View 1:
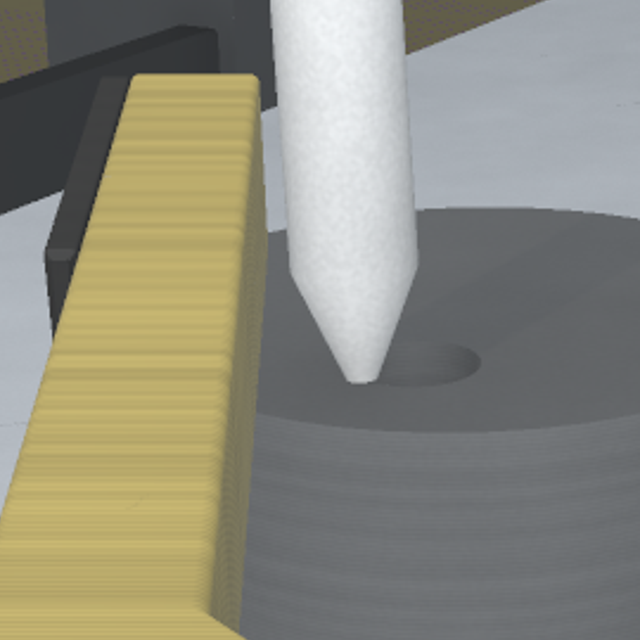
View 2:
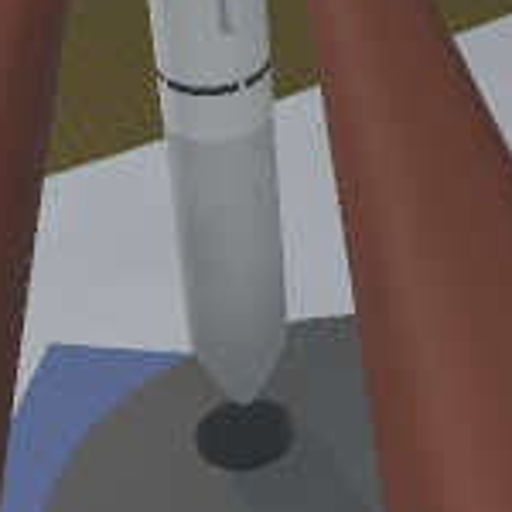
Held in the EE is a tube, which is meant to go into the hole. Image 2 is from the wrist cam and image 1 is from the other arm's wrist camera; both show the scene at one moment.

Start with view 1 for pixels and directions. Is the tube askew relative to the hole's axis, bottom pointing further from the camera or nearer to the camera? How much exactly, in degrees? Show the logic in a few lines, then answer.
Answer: Bottom at (362, 378)
30 mm back along its center line: (344, 117)
If it were straight, that would be at (352, 120)
The difference has a component of 4.3 px further from the camera
At about 2.29 px/mm, that's 4.3 / 2.29 = 1.9 mm
Its rear end leans asin(1.9 / 30) = 4° that way, so its bottom points nearer to the camera
So: Nearer, 4°
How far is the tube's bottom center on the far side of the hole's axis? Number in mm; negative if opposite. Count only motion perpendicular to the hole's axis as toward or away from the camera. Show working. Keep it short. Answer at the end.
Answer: View 1: bottom at (362, 378), hole at (416, 363)
View 2: bottom at (244, 396), hole at (245, 433)
Let g be the gap along the axis, d the offset away from view 1's camera, and s the offset to the right in view 1
s ≈ -6.2 mm
In view 1 it looks -1.4 mm out along the axis: 0.94 g + 0.35 d = -1.4
In view 2 it looks 5.8 mm out along the axis: 0.69 g - 0.5 d - 0.53 s = 5.8
Solving: g = 0.3 mm, d = -4.7 mm
So: -4.7
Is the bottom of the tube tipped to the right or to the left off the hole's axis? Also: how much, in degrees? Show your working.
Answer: Bottom at (362, 378)
30 mm back along its center line: (344, 117)
If it were straight, that would be at (352, 120)
The difference has a component of 8.9 px to the left
At about 9.13 px/mm, that's 8.9 / 9.13 = 1.0 mm
Its rear end leans asin(1.0 / 30) = 2° that way, so its bottom points to the right
So: Right, 2°
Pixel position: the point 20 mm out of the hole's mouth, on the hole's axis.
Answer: (411, 196)
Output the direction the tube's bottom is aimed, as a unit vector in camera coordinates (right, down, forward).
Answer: [0.05, 0.98, 0.20]
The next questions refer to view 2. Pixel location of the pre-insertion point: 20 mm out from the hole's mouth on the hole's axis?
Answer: (226, 339)
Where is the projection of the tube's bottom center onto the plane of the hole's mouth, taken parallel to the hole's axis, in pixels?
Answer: (244, 397)
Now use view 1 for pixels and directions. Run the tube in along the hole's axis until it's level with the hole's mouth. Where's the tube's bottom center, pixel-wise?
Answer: (362, 380)
